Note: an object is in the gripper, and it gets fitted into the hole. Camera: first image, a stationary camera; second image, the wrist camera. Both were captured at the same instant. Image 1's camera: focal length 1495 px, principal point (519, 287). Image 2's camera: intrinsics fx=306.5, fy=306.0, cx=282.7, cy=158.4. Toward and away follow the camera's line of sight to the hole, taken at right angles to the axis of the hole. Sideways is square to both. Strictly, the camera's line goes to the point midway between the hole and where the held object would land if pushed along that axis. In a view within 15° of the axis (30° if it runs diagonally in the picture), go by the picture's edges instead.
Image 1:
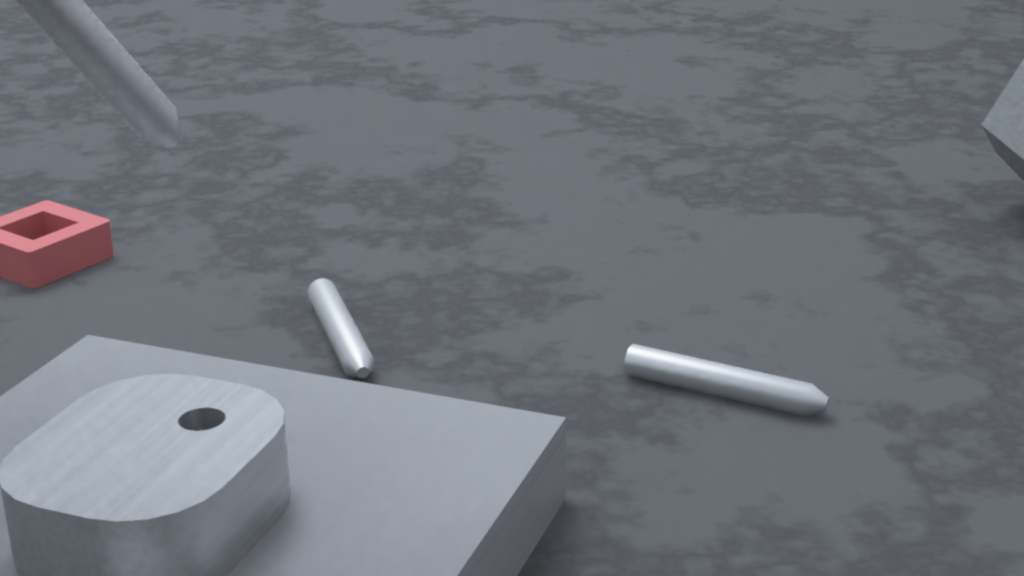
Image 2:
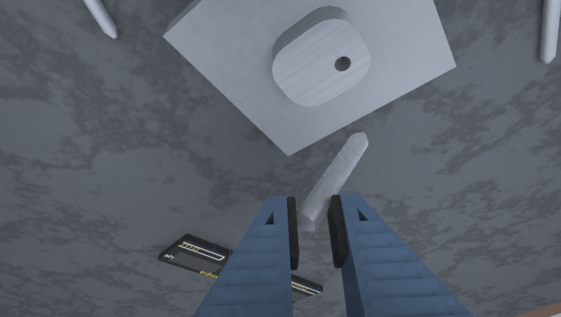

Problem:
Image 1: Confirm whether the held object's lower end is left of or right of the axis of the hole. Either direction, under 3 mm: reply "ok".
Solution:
ok
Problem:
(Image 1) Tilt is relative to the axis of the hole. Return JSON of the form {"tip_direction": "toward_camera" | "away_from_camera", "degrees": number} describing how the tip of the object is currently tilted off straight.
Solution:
{"tip_direction": "away_from_camera", "degrees": 11.2}
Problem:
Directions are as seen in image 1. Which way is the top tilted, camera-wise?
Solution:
Toward the camera.
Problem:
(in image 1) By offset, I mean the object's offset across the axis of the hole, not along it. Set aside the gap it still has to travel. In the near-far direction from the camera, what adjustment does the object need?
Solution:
Move it farther from the camera.
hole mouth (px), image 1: (201, 419)
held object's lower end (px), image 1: (174, 141)
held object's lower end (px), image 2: (363, 135)
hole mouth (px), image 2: (342, 64)
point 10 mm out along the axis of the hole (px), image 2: (347, 77)
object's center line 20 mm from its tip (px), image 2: (335, 176)
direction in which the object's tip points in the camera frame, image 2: [0.53, -0.59, 0.61]
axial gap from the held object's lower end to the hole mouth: 40.4 mm
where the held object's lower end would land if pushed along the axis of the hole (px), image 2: (341, 68)
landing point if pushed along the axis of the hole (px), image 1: (205, 425)
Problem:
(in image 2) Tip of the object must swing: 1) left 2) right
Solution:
1
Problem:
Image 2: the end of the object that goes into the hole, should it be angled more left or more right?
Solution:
left
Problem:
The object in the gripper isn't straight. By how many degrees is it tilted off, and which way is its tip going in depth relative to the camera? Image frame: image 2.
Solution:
16.2°, tip away from the camera
